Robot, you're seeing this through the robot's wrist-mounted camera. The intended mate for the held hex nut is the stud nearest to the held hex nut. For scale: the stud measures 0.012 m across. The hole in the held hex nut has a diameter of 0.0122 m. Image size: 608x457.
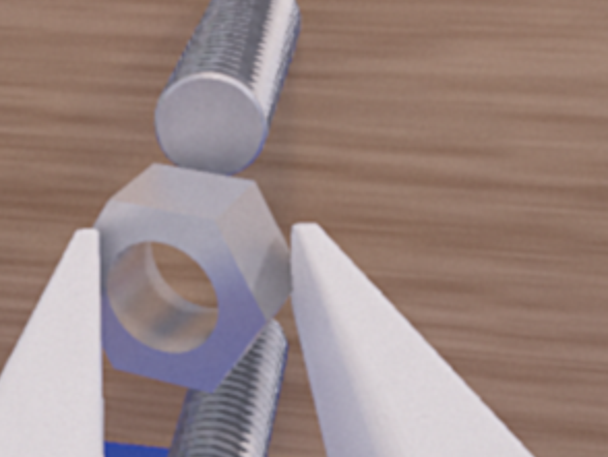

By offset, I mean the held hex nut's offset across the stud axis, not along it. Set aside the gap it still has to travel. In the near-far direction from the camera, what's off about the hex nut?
It's too far from the camera.

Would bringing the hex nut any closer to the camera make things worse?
No

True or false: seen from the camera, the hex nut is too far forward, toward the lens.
False

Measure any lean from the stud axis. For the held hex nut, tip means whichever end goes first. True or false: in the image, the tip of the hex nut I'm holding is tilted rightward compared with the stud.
True

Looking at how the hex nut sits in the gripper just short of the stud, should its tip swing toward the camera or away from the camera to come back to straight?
Its tip should swing 5° away from the camera.

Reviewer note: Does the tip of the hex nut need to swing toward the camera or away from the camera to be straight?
The tip needs to swing 5° away from the camera.
